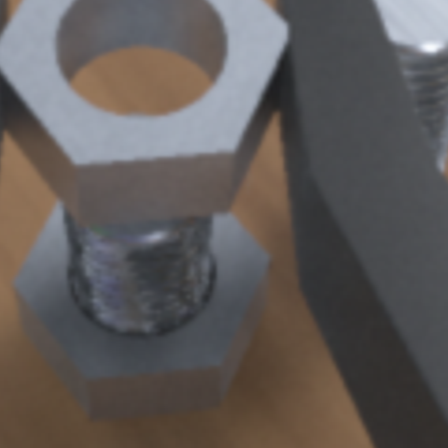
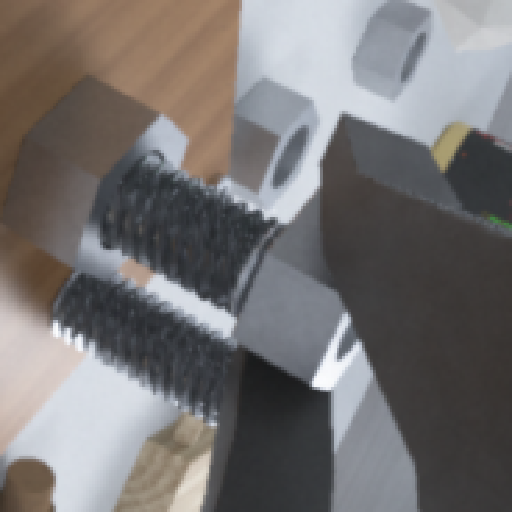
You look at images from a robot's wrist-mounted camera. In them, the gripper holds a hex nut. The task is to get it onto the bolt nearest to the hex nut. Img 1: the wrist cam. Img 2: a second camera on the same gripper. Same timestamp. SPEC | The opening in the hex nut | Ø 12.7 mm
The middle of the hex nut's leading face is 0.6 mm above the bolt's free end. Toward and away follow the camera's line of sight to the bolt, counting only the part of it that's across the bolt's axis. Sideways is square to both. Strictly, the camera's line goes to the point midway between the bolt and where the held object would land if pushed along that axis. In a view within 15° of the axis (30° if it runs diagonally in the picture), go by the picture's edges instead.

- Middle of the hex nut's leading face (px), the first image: (141,114)
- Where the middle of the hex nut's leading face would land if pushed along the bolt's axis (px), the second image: (280,264)
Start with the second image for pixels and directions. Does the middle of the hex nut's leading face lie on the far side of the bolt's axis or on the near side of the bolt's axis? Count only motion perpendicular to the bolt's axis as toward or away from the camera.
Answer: Far side
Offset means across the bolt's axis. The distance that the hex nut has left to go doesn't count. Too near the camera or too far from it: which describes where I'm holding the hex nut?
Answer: Too far from it.
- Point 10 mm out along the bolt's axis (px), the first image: (132,105)
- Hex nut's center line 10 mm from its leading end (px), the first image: (141,45)
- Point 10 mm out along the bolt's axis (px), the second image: (347,315)
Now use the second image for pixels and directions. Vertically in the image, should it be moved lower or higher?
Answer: Lower
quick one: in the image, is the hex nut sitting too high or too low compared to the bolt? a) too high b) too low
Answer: a
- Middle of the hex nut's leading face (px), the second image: (285,267)
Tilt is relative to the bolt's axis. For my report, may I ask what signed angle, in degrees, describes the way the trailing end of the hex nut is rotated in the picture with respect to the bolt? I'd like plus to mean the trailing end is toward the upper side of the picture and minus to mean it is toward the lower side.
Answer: -2.1°
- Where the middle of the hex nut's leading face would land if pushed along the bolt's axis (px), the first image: (141,118)
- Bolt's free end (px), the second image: (264,272)
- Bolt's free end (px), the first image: (136,174)
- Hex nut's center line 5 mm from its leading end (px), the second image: (324,289)
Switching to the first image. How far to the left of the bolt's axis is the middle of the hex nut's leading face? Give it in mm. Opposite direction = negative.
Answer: -0.6
